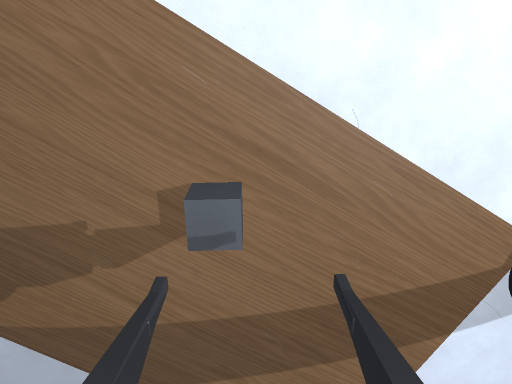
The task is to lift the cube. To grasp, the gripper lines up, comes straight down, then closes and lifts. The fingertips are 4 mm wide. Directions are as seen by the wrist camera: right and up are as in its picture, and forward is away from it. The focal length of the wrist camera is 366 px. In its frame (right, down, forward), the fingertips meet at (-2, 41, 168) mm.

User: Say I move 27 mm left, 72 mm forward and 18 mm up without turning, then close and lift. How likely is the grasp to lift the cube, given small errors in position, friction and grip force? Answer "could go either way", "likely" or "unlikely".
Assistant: could go either way
